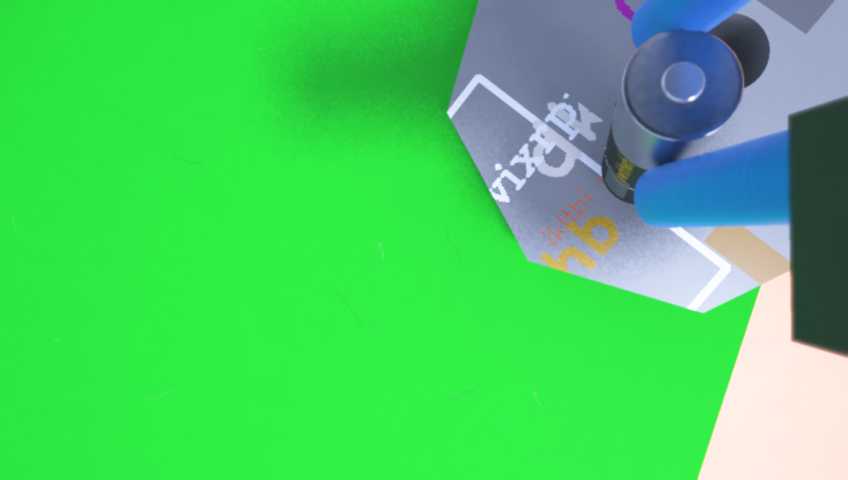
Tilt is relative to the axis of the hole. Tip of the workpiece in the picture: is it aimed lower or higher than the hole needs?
lower
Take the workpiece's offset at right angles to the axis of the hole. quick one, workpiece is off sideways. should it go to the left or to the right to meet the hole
to the right
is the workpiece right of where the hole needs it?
no
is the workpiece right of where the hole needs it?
no
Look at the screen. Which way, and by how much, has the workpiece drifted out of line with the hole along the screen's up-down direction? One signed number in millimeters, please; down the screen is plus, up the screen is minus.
+28 mm
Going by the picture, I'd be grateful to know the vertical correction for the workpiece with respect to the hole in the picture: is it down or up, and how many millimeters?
Up, 28 mm
